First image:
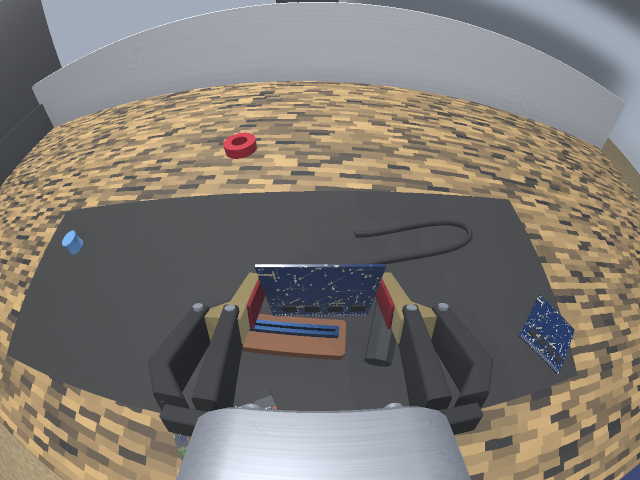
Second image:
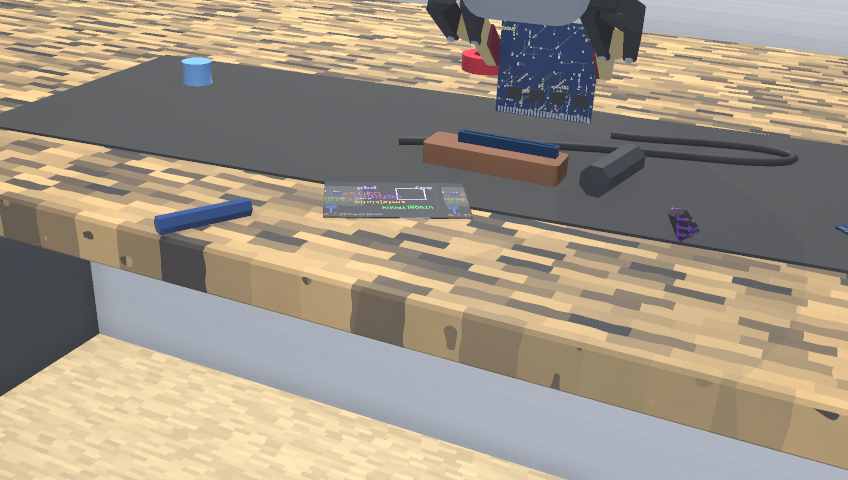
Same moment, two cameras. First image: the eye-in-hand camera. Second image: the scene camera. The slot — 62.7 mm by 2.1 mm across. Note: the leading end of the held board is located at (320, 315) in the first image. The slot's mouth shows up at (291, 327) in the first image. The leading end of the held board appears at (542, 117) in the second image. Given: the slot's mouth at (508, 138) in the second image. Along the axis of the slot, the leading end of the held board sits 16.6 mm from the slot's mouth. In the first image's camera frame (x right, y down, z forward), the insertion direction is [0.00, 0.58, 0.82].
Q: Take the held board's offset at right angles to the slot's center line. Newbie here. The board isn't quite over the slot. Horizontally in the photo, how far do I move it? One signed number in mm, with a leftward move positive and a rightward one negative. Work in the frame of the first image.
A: +21 mm
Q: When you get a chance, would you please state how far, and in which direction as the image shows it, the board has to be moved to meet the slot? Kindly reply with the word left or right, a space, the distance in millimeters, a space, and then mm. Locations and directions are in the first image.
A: left 21 mm
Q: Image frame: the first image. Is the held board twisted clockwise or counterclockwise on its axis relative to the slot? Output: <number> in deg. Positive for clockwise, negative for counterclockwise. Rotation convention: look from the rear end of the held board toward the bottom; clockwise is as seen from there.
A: -4
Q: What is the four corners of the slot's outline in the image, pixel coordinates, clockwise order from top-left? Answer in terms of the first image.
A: (249, 322), (334, 329), (334, 331), (249, 324)
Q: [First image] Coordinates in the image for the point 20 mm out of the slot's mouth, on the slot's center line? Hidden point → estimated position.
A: (288, 317)
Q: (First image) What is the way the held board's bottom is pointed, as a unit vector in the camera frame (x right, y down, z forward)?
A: [0.01, 0.58, 0.81]
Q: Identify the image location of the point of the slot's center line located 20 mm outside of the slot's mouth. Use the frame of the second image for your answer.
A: (510, 108)
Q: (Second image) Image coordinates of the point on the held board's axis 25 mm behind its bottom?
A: (546, 78)
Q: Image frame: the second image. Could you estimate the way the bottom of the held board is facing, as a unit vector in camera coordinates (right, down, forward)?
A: [-0.04, 0.91, 0.42]
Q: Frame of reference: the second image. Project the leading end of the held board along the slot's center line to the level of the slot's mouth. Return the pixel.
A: (540, 141)
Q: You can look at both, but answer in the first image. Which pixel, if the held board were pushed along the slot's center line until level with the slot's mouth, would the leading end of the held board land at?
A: (320, 324)
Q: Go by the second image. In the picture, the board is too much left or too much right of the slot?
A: Too much right
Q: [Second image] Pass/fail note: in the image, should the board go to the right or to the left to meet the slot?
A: To the left
